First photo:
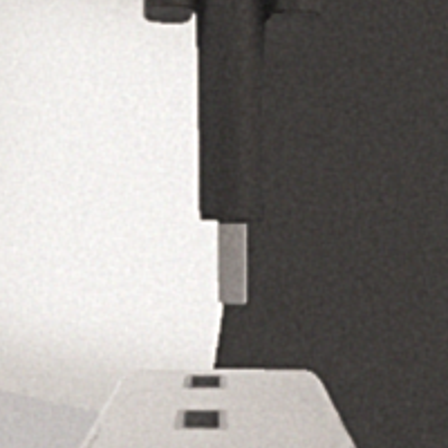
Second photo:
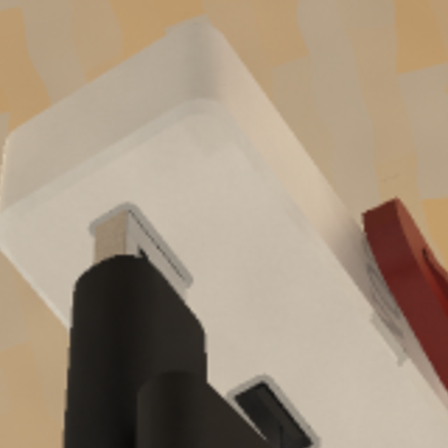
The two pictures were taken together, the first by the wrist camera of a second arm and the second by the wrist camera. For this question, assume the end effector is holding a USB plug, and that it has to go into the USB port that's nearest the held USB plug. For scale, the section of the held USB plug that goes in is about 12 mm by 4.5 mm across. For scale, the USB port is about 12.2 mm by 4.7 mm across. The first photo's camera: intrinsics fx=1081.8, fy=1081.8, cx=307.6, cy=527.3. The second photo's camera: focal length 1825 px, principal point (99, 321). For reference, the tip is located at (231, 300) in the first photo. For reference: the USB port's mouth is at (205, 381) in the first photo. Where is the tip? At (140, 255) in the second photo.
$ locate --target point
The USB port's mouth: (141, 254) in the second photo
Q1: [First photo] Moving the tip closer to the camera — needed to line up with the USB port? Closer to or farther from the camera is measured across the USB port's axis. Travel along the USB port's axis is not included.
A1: yes

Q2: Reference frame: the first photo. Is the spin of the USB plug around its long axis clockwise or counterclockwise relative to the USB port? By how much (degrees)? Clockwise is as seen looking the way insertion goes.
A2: 0°

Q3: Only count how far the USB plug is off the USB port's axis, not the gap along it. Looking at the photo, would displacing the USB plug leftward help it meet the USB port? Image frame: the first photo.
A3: Yes

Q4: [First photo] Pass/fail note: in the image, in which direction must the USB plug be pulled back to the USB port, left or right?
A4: Left

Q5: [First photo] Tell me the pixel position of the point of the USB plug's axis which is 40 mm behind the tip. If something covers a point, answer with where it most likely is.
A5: (229, 25)

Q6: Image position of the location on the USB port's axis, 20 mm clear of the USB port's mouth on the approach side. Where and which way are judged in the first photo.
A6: (204, 249)

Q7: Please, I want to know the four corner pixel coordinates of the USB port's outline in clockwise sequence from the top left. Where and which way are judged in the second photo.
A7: (95, 227), (128, 208), (185, 280), (153, 299)

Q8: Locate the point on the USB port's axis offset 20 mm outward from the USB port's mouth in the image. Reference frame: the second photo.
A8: (140, 349)

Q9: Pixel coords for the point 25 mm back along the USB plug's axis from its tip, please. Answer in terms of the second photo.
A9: (139, 385)

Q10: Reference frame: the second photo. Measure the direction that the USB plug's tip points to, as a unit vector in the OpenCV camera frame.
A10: [0.02, -0.56, 0.83]

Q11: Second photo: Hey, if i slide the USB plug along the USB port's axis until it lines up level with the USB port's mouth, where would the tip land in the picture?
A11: (140, 201)

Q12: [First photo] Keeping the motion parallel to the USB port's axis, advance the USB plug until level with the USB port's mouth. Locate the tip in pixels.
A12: (231, 375)

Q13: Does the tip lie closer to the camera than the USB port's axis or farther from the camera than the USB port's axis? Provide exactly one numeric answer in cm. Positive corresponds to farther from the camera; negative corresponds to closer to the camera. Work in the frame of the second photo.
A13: -0.74

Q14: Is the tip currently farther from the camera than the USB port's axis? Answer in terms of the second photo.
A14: no
